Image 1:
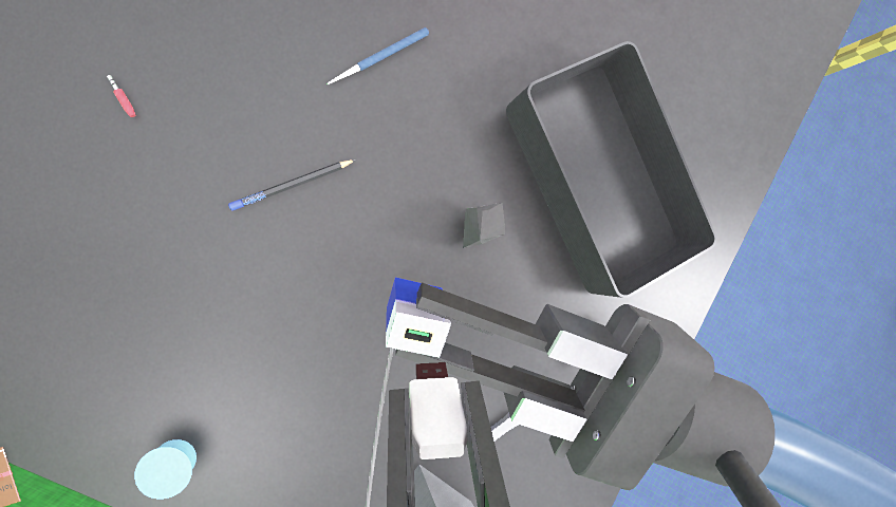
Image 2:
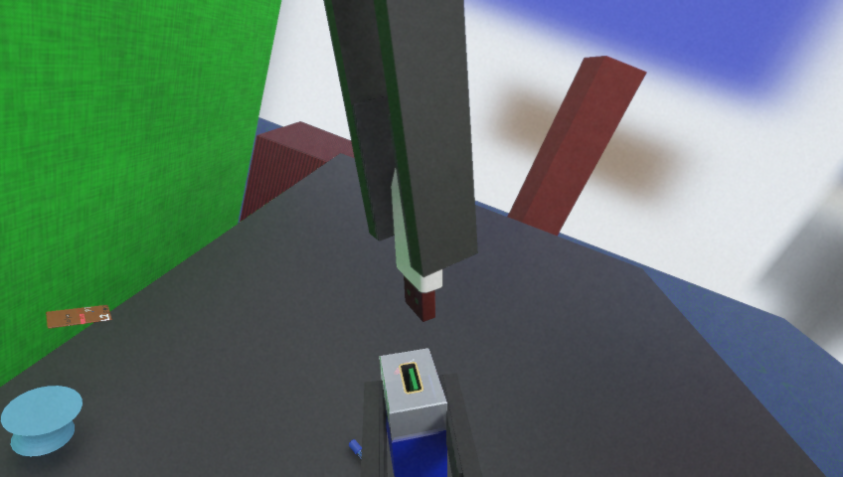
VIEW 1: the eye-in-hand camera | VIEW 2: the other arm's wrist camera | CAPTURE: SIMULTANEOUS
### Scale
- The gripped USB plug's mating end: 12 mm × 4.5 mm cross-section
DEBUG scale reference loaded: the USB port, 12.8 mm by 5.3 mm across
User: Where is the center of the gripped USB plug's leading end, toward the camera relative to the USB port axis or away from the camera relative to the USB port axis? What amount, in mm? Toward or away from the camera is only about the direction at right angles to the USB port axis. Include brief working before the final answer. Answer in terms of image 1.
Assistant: Image 1: tip at (430, 367), USB port at (418, 335)
Image 2: tip at (419, 309), USB port at (410, 377)
Let g be the gap along the axis, d the offset away from image 1's camera, and s the offset to the right in image 1
s ≈ 3.5 mm
In image 1 it looks 13.0 mm out along the axis: 0.51 g + 0.86 d - 0.01 s = 13.0
In image 2 it looks 19.6 mm out along the axis: 0.7 g - 0.36 d - 0.62 s = 19.6
Solving: g = 29.8 mm, d = -2.5 mm
Answer: Toward, 2.5 mm

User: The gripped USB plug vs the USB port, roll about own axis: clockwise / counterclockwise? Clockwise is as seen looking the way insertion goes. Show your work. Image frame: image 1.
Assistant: Across its tip, its midline runs from (415, 368) to (445, 366)
Matched to the USB port, that would run from (416, 364) to (444, 370)
So it's rolled about 17° counterclockwise
Answer: Counterclockwise

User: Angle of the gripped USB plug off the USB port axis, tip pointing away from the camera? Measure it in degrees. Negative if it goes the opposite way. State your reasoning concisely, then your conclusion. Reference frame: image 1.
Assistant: If it were straight, the gripped USB plug would be seen about 35° from end-on
It's seen about 35° from end-on
Its rear end leans 35 - 35 = 0°
Answer: 0

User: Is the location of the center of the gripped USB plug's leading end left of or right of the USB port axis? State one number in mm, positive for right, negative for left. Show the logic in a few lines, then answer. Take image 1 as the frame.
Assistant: Tip at (430, 367), USB port at (418, 335)
Gap along the axis ≈ 29.8 mm
Pushed straight in, it lands at (425, 329)
Its miss has a component of 7.7 px right
Scale that way ≈ 2.16 px/mm
Offset = 7.7 / 2.16 = 3.6 mm
Answer: +3.6
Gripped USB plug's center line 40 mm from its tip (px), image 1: (440, 440)
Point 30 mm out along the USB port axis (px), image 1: (422, 374)
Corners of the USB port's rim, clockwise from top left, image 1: (406, 328), (433, 333), (430, 343), (403, 337)
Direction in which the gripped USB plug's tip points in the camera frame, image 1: [-0.10, -0.35, 0.93]
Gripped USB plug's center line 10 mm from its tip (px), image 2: (418, 282)
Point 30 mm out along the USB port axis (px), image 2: (406, 306)
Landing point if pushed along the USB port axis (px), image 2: (422, 380)
